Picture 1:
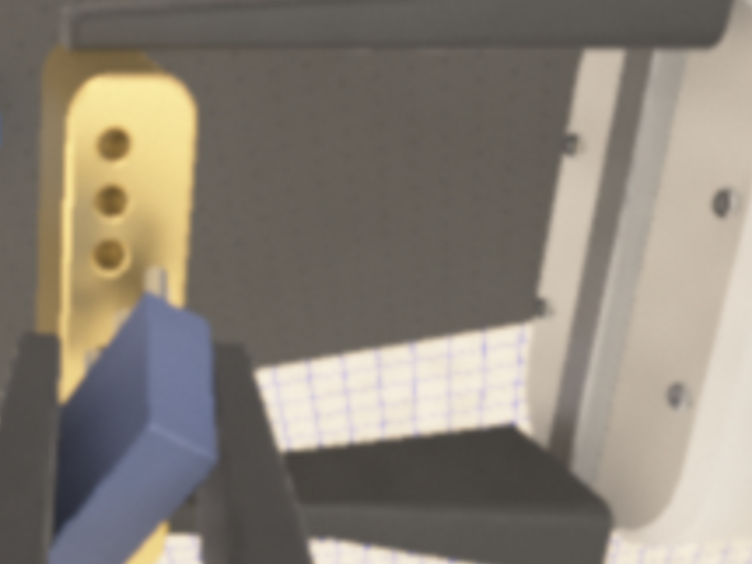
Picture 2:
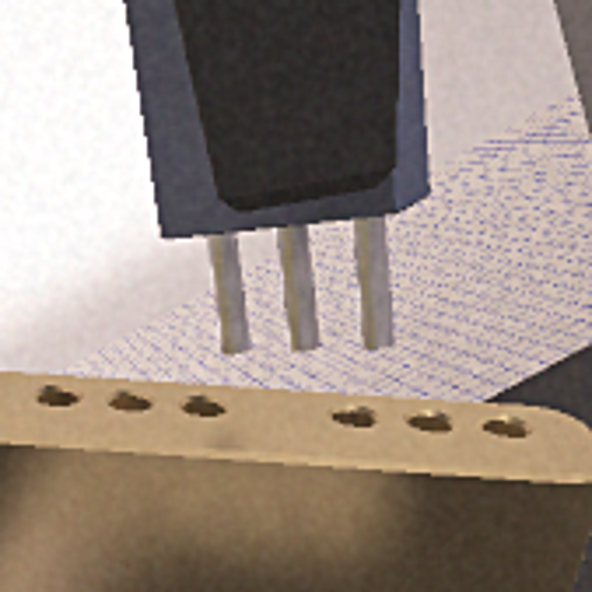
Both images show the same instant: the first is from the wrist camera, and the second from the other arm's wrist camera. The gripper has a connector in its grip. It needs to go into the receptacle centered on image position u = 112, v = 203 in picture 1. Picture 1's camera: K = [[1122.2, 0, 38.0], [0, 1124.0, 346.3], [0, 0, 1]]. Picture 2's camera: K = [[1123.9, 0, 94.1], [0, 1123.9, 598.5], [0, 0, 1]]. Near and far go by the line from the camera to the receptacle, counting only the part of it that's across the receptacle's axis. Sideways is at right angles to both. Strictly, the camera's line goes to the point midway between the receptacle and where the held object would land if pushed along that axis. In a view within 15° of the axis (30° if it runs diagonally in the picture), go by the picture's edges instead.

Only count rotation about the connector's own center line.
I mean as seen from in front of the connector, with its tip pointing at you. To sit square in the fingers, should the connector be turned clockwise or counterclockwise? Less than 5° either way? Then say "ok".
clockwise
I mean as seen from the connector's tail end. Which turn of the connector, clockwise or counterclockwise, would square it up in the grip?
counterclockwise
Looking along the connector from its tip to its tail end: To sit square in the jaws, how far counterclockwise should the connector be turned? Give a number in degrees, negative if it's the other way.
-28.1
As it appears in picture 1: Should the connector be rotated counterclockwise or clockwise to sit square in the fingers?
counterclockwise
